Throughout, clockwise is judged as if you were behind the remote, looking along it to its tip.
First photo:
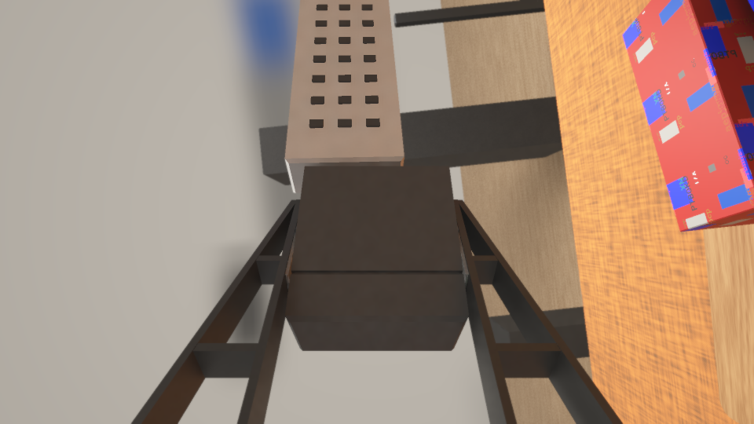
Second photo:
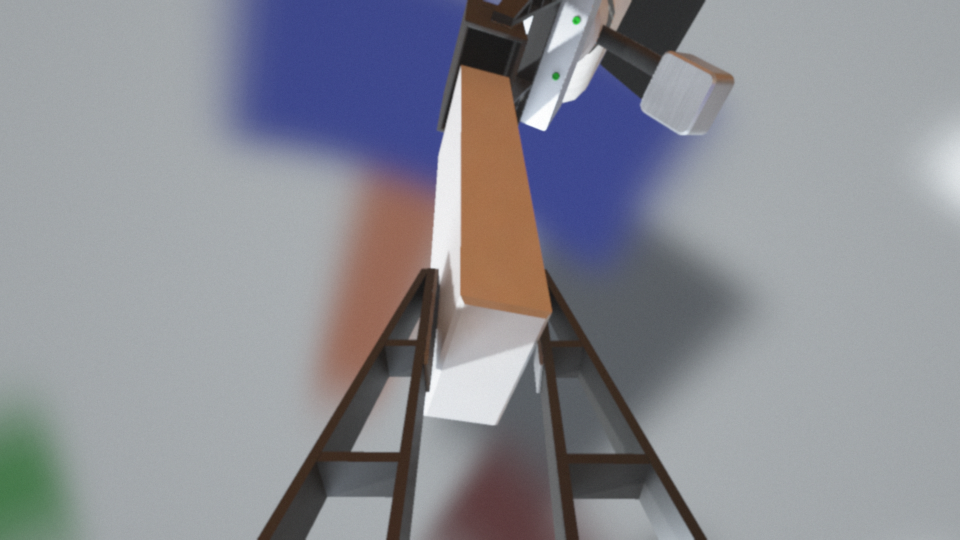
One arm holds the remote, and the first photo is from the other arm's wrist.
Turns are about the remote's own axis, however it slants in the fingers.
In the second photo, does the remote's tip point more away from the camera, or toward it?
away
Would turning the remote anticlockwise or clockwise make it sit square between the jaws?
anticlockwise
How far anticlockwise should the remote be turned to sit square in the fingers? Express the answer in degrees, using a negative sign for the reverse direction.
15.2
